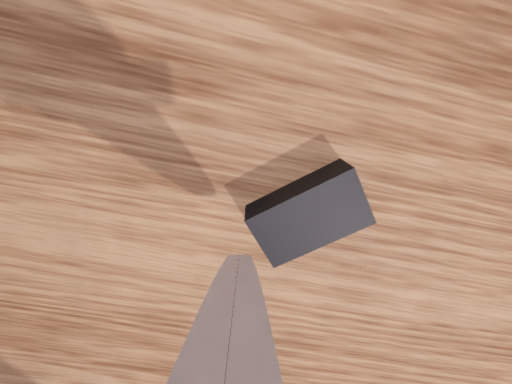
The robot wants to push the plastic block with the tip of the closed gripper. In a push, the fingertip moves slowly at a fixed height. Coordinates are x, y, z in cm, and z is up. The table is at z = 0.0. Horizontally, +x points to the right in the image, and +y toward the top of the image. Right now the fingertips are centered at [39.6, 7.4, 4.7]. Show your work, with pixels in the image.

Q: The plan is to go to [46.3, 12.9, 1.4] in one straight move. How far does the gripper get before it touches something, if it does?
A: Path of the gripper's tip: [239, 257] to [328, 167]
Height above the table: 4.7 cm to 1.4 cm
After 5.1 cm, a finger hits the plastic block at [290, 204].
Answer: About 5.1 cm
